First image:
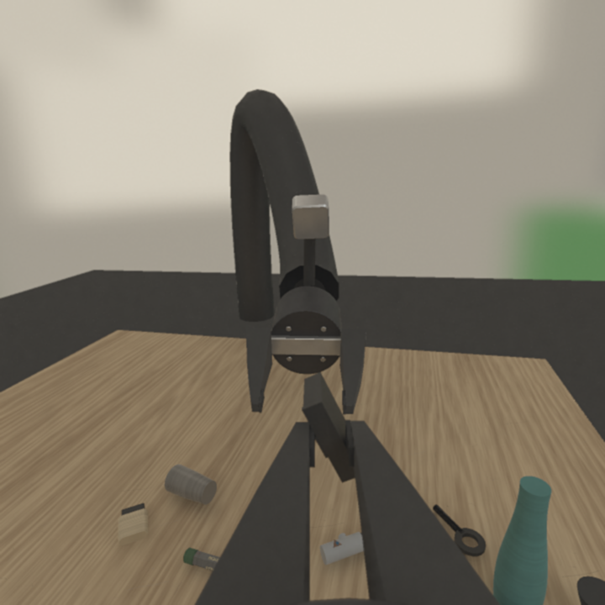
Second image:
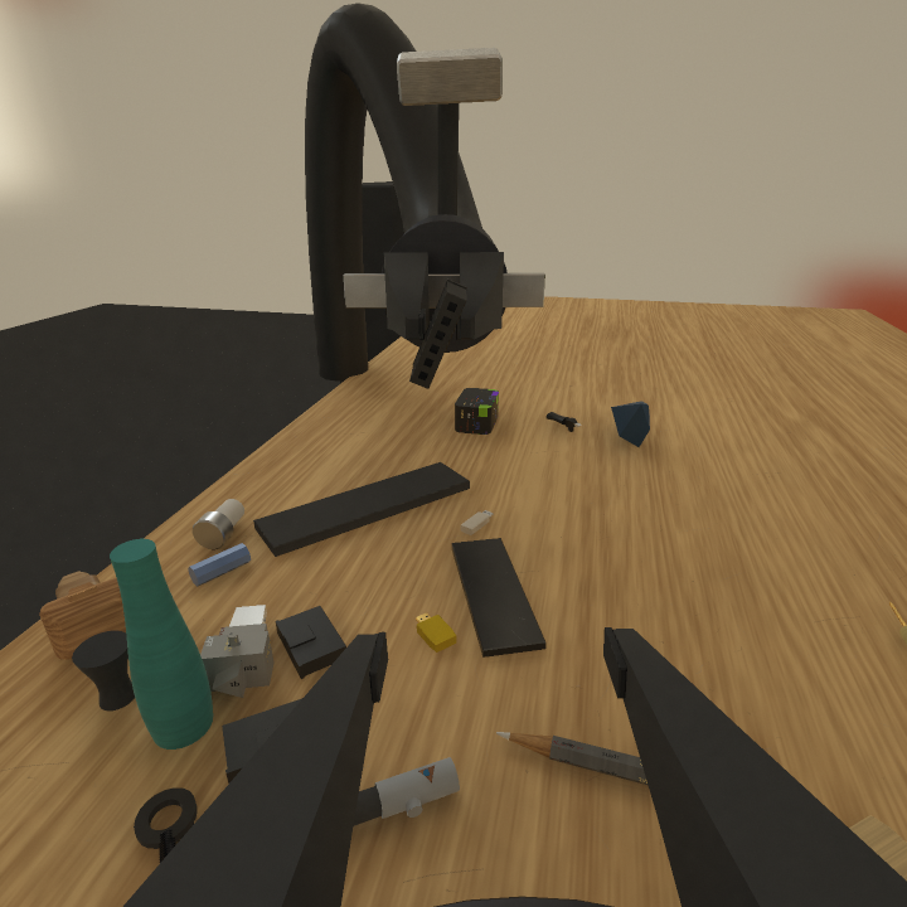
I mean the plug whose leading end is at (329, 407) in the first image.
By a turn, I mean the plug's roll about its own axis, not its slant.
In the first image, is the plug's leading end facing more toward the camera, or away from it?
away
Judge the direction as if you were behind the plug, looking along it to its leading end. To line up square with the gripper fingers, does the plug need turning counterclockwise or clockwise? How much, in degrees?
23.4° clockwise
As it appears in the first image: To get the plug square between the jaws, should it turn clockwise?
yes
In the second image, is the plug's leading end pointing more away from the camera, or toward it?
toward
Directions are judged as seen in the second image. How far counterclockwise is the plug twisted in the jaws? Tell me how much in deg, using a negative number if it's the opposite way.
-23.4
